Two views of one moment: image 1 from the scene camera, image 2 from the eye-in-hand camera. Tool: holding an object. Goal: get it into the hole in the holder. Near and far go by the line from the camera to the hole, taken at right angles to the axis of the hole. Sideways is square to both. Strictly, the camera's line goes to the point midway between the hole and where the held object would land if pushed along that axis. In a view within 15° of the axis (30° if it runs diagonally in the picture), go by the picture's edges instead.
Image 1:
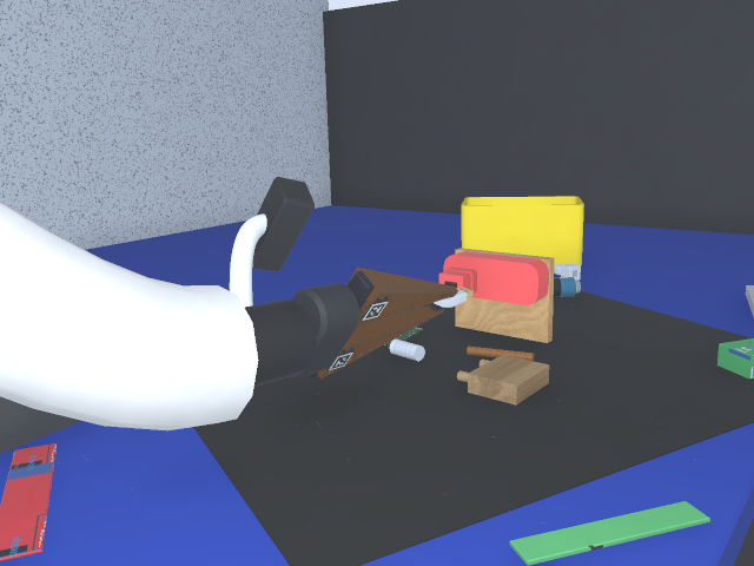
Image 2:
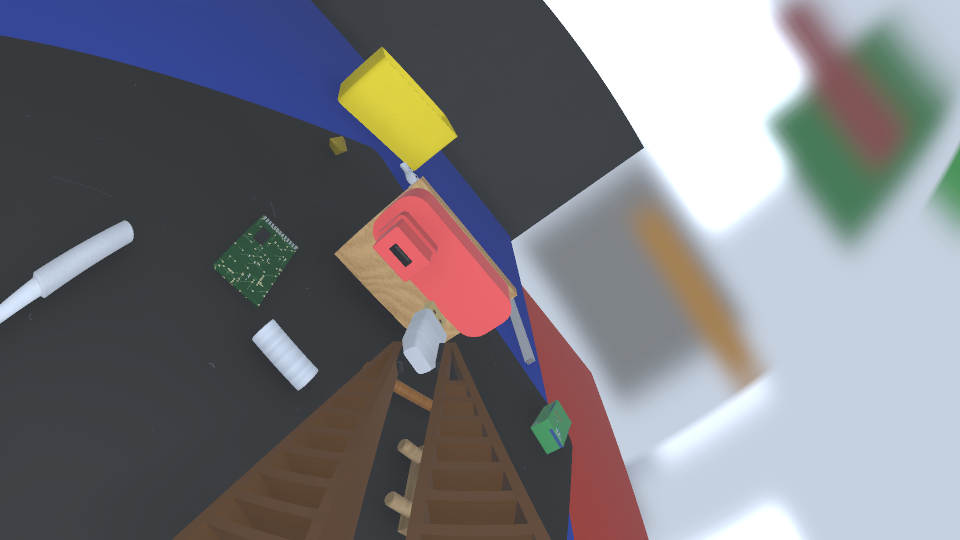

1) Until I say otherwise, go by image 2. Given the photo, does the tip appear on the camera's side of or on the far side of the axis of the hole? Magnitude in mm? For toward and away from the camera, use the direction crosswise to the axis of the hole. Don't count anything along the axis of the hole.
far side, 13 mm
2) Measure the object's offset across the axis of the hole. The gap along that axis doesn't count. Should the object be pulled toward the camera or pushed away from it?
pulled
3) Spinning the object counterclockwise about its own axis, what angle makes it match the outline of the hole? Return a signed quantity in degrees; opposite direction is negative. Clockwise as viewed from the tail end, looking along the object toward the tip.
+10
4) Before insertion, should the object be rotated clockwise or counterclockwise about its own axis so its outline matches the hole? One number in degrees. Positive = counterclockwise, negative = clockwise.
+10
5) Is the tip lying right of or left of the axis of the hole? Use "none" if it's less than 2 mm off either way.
right
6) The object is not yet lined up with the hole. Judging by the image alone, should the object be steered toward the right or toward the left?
Toward the left
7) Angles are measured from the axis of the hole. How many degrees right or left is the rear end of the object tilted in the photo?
5° left.
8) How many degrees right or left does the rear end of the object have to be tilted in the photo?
5° right.
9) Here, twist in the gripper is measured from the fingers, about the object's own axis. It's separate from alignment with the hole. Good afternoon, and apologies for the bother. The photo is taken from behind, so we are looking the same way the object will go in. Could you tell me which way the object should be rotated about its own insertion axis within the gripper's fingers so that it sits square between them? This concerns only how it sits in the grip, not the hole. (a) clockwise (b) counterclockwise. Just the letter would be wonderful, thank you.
a
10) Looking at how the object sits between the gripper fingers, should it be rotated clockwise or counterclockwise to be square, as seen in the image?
Clockwise
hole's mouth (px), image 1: (450, 284)
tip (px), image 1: (467, 291)
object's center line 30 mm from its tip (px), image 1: (445, 299)
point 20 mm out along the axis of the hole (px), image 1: (438, 289)
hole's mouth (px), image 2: (400, 255)
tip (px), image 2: (435, 312)
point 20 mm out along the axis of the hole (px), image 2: (391, 272)
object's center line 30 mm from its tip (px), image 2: (421, 348)
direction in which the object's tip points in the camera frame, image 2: [0.07, -0.37, 0.93]
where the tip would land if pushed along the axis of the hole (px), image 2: (439, 293)
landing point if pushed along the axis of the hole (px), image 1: (478, 286)
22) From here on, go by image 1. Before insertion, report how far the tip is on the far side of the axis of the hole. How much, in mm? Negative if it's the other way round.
-25
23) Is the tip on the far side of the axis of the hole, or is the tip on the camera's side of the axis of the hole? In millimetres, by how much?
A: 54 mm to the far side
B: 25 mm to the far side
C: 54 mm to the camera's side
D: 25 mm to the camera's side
D
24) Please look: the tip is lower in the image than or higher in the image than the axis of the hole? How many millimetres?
lower, 10 mm
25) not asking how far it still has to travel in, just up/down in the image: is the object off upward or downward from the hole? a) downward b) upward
a
